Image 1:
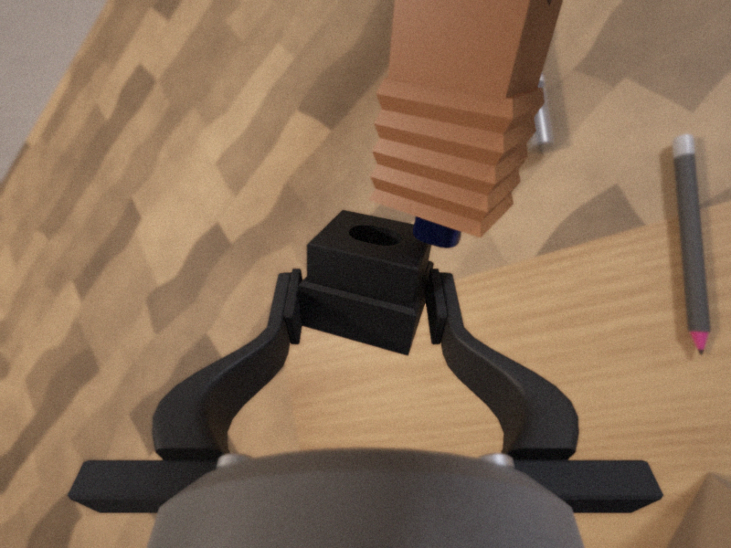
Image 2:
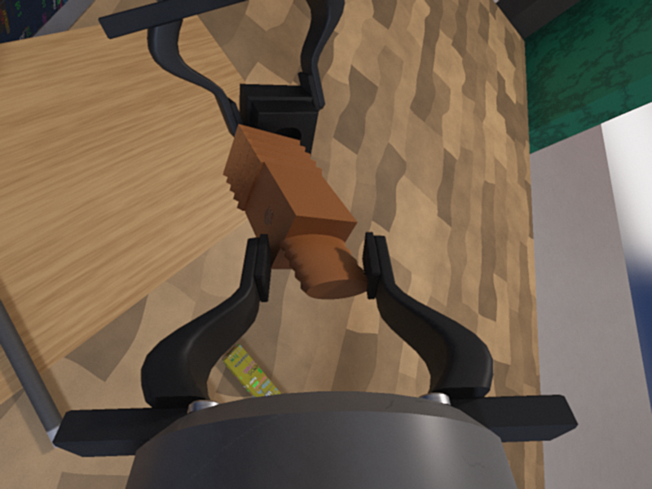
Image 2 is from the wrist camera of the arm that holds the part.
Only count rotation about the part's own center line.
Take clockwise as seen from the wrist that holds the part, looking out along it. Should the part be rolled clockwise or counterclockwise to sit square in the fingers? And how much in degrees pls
counterclockwise, 27°

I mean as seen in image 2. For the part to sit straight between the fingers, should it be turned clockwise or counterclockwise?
counterclockwise

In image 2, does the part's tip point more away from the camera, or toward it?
away
